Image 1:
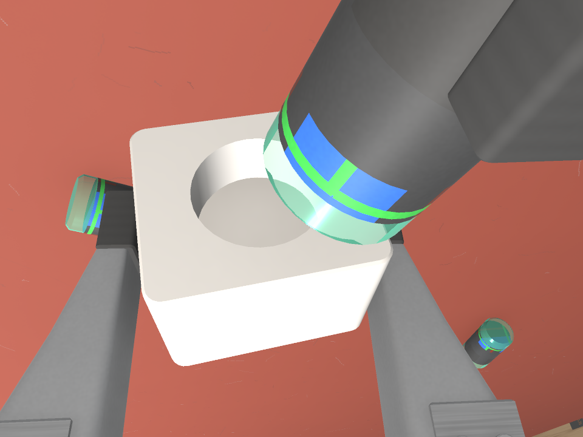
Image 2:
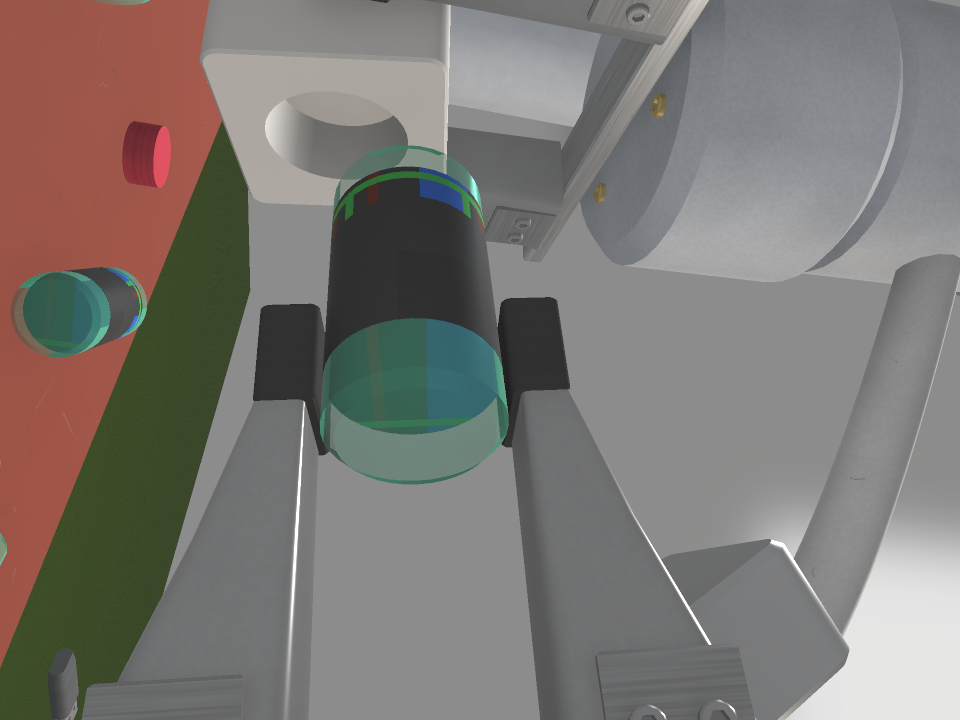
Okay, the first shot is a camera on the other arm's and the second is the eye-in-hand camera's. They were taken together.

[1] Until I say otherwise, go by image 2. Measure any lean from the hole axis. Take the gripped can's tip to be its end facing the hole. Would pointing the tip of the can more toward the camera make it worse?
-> No
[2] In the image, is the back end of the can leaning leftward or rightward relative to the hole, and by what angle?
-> Rightward, 1.8°
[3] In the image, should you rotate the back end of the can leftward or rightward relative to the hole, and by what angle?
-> Leftward, 1.8°
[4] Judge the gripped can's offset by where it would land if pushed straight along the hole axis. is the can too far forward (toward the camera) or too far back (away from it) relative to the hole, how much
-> too far forward, 11.5 mm
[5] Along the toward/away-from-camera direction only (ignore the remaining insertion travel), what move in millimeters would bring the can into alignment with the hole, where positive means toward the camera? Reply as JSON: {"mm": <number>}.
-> {"mm": -11.5}
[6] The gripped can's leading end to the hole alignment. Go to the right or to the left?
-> Left
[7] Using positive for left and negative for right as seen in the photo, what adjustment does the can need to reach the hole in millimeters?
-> +14.6 mm
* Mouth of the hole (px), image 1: (258, 188)
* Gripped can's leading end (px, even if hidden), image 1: (334, 179)
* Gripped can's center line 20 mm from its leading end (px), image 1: (401, 96)
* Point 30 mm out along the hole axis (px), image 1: (258, 81)
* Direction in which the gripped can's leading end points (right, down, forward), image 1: [-0.40, 0.52, 0.76]
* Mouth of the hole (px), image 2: (337, 138)
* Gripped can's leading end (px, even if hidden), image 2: (407, 201)
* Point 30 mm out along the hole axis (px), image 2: (326, 266)
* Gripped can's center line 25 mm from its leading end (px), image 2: (410, 293)
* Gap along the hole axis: 20.8 mm
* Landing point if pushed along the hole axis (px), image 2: (412, 111)
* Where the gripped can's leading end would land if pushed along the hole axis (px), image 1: (321, 242)
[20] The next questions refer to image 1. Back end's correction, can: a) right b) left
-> b
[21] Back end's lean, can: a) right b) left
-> a
